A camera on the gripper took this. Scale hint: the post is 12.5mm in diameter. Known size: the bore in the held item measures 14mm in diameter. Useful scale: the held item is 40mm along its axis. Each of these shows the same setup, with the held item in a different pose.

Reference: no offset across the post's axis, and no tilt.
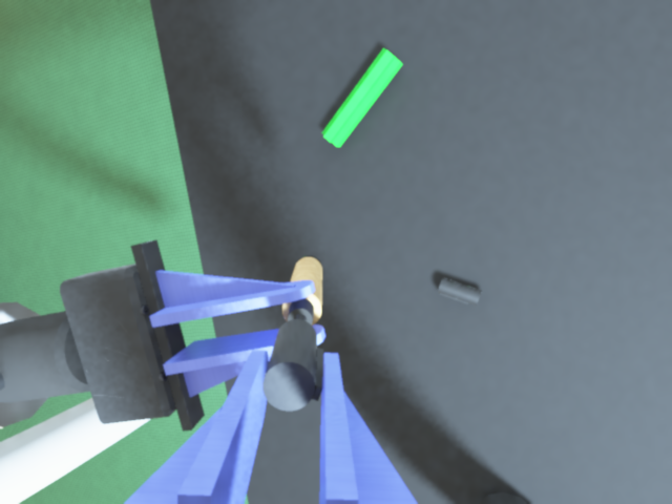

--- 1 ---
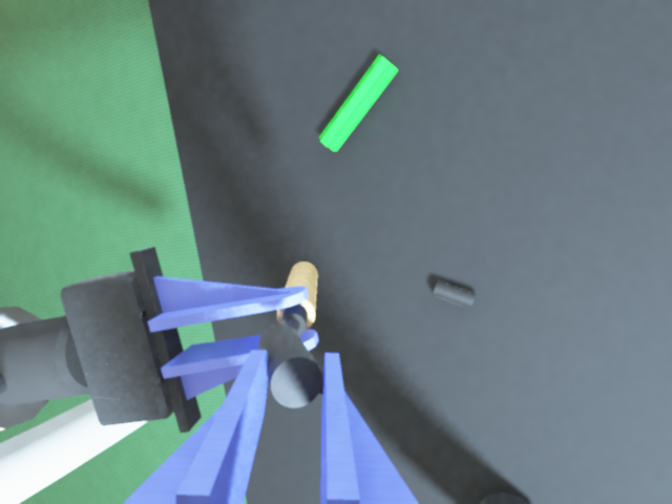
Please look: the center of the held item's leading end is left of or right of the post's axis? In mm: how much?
4 mm left
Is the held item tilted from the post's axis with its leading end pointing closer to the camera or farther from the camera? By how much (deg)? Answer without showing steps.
7.4° farther
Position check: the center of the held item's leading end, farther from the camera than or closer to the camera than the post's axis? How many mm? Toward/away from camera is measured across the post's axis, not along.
2 mm closer
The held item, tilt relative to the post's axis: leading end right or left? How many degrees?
12.5° left
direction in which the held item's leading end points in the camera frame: [-0.26, -0.09, 0.96]

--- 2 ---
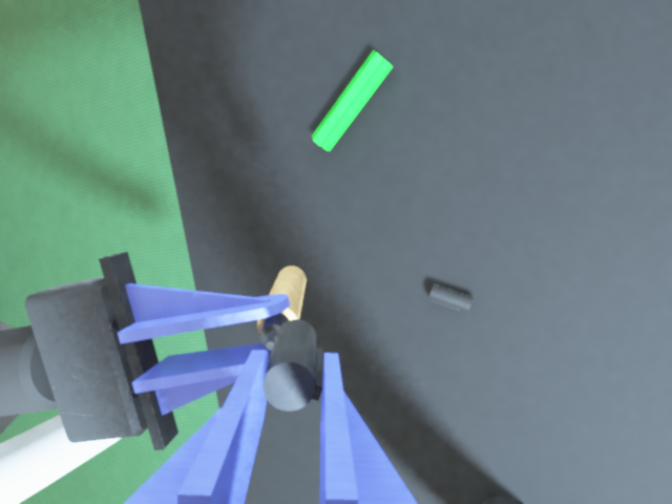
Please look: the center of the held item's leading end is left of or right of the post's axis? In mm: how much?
9 mm right
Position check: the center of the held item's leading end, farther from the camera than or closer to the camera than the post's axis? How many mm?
7 mm closer
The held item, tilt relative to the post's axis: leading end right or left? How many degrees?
0.5° left
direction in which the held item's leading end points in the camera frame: [-0.03, -0.17, 0.98]

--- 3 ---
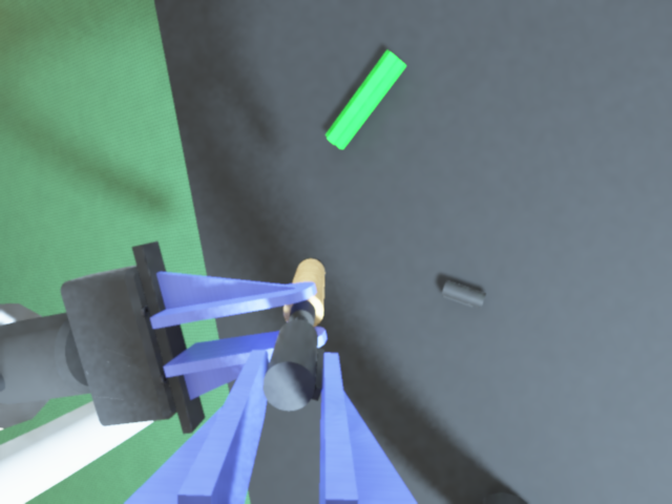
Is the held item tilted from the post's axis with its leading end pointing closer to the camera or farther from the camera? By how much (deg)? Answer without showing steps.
0.0°
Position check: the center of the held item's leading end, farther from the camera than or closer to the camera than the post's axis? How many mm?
0 mm
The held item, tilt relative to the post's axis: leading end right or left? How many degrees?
0.1° right
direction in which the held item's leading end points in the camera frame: [-0.01, -0.16, 0.99]

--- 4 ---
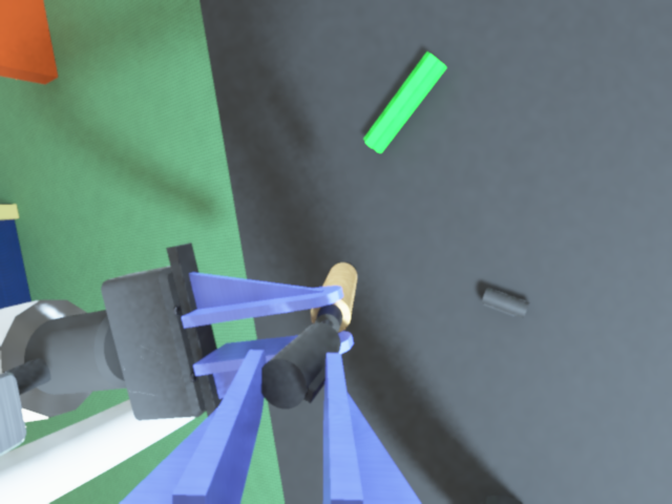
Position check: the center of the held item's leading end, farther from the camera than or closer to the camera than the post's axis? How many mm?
0 mm
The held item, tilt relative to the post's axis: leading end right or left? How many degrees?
11.2° right
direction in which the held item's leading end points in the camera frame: [0.28, -0.12, 0.95]

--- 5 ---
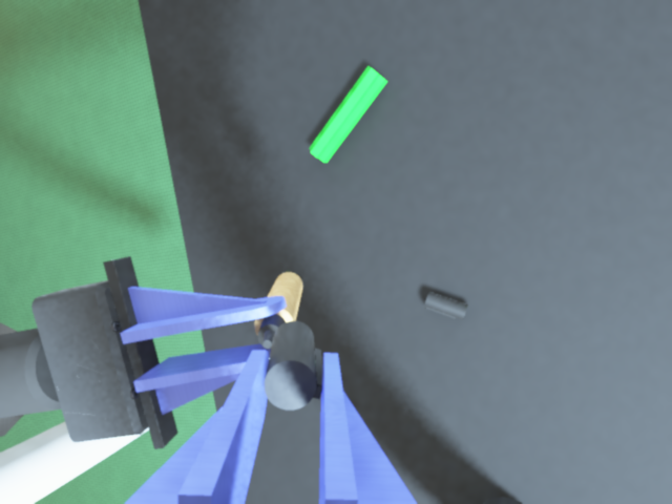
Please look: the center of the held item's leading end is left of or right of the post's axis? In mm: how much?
10 mm right
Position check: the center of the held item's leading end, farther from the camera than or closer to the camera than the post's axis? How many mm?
9 mm closer
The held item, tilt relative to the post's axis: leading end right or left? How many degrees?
2.4° left
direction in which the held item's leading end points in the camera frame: [-0.07, -0.14, 0.99]

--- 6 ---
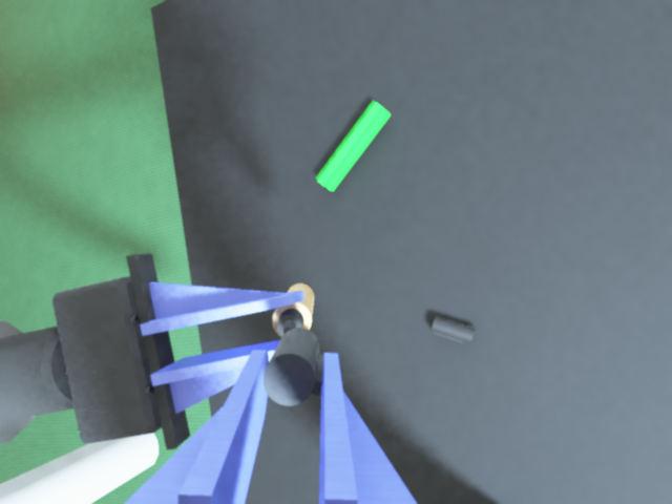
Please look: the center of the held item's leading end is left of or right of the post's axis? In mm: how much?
6 mm right
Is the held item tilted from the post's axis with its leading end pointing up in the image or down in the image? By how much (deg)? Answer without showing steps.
0.1° down
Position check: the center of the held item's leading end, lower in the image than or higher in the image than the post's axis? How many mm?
4 mm lower
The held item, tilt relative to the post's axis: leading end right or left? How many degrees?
1.6° right
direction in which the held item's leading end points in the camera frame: [0.00, -0.02, 1.00]

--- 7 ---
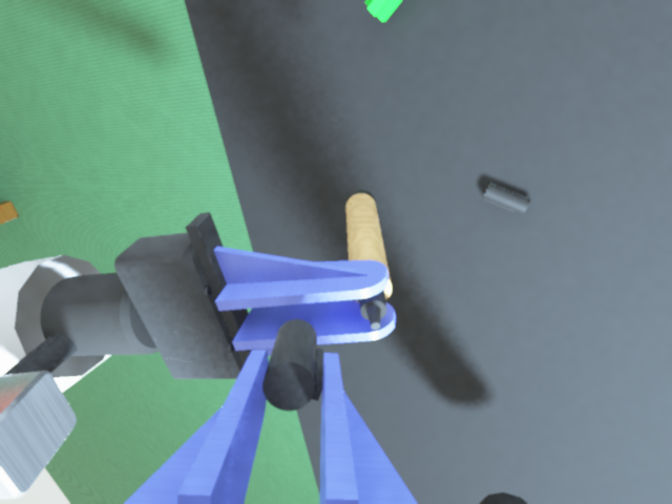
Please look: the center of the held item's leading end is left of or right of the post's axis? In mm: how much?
32 mm left
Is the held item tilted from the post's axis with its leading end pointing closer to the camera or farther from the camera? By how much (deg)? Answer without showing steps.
21.4° farther
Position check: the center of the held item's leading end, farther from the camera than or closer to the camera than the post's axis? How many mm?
1 mm farther
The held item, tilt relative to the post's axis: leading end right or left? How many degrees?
1.5° left
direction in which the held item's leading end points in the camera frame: [-0.02, -0.17, 0.99]
